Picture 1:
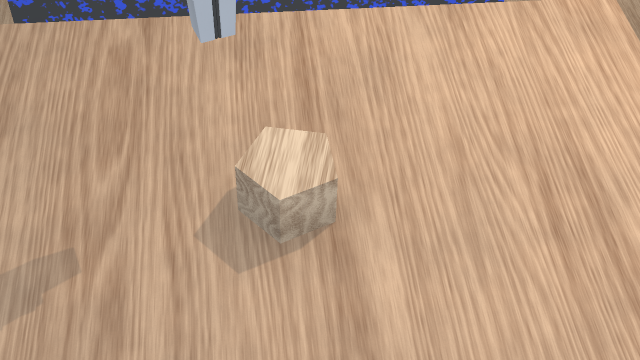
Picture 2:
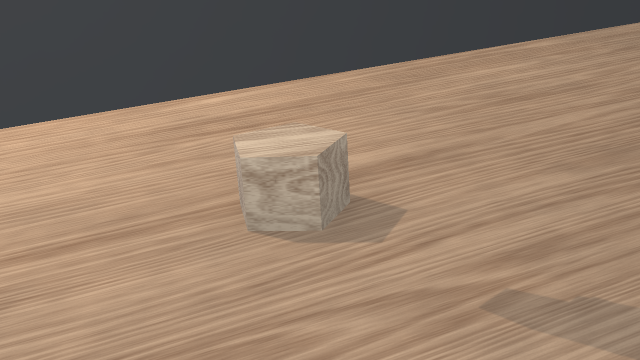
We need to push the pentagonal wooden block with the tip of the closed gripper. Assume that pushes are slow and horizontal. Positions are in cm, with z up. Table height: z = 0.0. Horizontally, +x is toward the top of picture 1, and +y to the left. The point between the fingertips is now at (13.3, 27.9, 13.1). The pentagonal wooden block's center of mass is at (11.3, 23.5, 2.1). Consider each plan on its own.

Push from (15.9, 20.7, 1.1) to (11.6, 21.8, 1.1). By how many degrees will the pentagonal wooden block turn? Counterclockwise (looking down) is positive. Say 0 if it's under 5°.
-23

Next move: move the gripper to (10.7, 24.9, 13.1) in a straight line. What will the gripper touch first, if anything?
Nothing

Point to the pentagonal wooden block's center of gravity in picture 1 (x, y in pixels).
(289, 182)
